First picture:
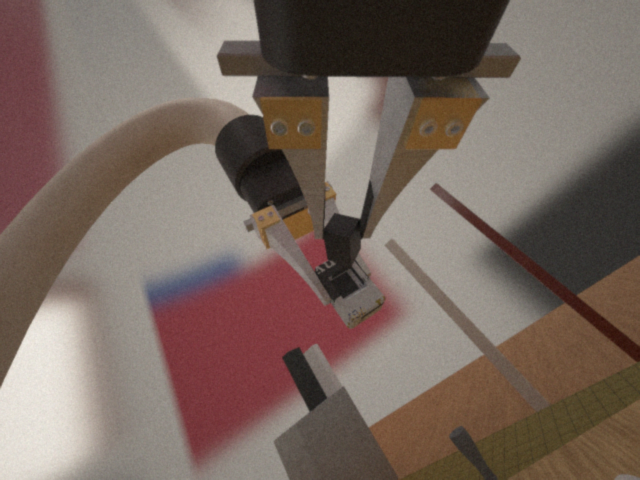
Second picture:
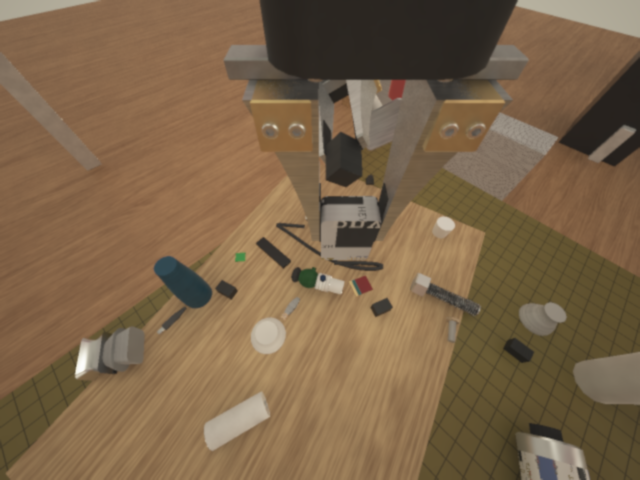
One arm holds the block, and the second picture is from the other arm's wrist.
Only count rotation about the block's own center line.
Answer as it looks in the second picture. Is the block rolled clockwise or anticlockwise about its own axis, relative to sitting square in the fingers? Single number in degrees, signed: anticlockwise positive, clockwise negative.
27.9
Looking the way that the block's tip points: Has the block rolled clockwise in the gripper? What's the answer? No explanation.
yes
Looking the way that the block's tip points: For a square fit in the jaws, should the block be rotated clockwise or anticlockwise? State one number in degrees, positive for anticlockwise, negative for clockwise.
27.9
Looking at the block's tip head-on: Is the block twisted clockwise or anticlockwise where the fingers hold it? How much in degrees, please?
anticlockwise, 27.9°
